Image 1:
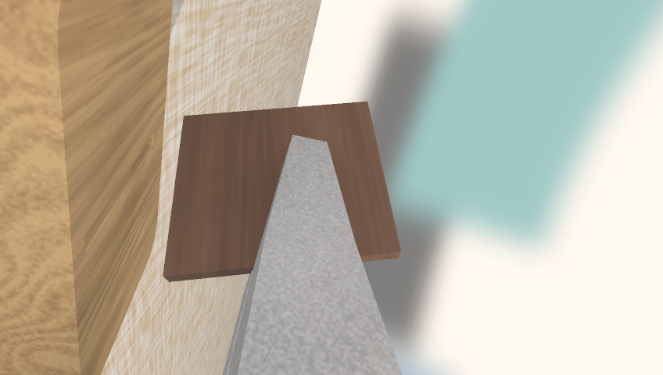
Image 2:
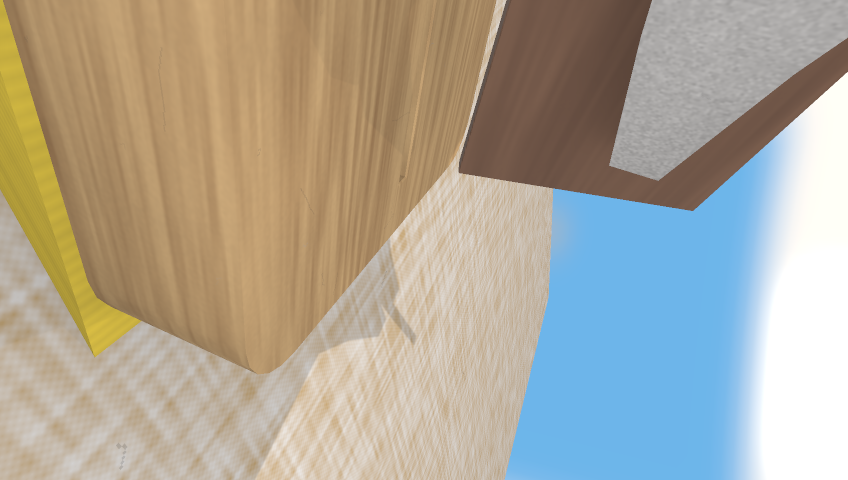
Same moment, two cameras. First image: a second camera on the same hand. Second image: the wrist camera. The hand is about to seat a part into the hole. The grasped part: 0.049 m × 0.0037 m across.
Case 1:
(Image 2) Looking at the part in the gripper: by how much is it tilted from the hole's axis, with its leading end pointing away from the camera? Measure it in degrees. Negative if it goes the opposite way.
-18

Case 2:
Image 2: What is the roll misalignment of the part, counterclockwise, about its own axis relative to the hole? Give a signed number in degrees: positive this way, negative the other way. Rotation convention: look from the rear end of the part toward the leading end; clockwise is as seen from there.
+25

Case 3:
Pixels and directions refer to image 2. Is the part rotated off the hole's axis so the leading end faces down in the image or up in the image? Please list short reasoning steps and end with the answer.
Leading end at (483, 83)
50 mm back along its center line: (747, 129)
If it were straight, that would be at (778, 168)
The difference has a component of 32.7 px up in the image
At about 6.26 px/mm, that's 32.7 / 6.26 = 5.2 mm
Its rear end leans asin(5.2 / 50) = 6° that way, so its leading end points down in the image
=> Down
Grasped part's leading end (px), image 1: (176, 189)
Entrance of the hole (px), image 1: (126, 181)
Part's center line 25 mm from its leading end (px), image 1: (272, 180)
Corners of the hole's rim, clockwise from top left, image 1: (153, 133), (152, 145), (85, 251), (85, 236)
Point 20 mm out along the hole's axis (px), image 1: (207, 194)
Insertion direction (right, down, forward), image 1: [-0.96, -0.17, -0.24]
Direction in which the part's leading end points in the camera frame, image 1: [-0.99, 0.09, -0.06]
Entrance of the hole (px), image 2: (421, 65)
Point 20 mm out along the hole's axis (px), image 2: (525, 95)
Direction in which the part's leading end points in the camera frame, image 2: [-0.99, -0.15, -0.05]
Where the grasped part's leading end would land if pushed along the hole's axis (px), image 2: (421, 65)
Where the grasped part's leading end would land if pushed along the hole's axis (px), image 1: (126, 181)
